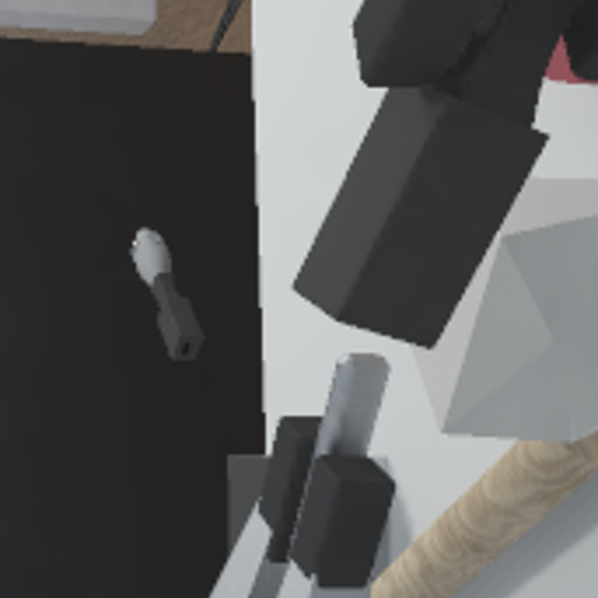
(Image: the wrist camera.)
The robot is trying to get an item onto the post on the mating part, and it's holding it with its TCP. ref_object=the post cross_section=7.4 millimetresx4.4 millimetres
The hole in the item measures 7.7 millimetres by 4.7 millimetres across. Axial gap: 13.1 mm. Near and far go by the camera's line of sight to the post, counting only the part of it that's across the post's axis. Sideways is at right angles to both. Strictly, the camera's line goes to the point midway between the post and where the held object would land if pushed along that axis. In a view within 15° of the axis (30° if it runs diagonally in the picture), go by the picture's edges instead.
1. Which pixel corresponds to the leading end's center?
(360, 319)
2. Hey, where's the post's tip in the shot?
(366, 356)
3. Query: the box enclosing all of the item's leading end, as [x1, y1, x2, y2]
[287, 287, 435, 352]
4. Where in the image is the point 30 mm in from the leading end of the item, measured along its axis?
(495, 56)
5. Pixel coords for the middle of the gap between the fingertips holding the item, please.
(500, 49)
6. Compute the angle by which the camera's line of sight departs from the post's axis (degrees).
71.9°
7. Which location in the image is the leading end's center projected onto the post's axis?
(390, 265)
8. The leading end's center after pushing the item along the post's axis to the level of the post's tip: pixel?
(333, 424)
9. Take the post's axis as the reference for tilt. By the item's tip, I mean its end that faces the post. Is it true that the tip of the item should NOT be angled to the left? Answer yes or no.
yes
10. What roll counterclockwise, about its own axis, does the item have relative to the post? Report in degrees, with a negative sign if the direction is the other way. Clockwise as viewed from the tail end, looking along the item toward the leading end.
6.0
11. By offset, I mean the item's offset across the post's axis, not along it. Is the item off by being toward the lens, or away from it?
Toward the lens, 27.5 mm.
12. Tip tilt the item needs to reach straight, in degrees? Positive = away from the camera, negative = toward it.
+7.1°
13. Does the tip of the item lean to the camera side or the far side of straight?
It leans to the camera side, by 7.1°.
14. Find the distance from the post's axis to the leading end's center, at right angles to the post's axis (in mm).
27.6 mm
